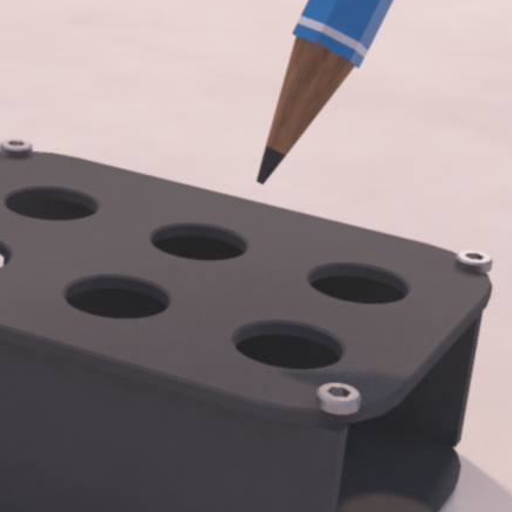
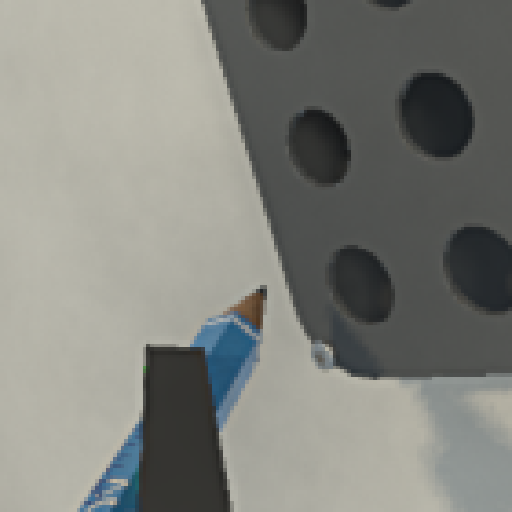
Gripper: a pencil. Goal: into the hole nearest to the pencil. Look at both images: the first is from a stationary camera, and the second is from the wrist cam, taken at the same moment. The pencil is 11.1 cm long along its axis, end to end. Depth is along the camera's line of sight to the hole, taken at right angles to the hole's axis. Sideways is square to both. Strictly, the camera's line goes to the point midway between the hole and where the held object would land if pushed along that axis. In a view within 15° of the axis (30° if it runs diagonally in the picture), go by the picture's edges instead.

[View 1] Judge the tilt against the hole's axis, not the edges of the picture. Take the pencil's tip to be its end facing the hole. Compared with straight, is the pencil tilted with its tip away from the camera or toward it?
It's tilted with its tip toward the camera.
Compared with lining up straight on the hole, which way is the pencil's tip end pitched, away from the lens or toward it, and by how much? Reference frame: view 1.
Toward the lens, 19°
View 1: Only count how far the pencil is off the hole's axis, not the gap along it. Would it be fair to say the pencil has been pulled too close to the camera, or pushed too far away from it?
pushed
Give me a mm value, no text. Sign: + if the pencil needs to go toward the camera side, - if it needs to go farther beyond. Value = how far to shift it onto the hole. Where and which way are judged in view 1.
1.2
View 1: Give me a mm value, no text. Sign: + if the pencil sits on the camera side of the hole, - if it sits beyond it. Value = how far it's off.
-1.2
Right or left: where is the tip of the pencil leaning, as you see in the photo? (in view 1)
left
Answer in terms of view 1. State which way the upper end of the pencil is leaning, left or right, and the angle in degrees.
Right, 20 degrees
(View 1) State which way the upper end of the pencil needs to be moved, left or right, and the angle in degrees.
Left, 20 degrees
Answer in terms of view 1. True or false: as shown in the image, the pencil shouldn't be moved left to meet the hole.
True
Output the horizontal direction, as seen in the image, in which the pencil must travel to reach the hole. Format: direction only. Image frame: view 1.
right
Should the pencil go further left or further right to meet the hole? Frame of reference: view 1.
right
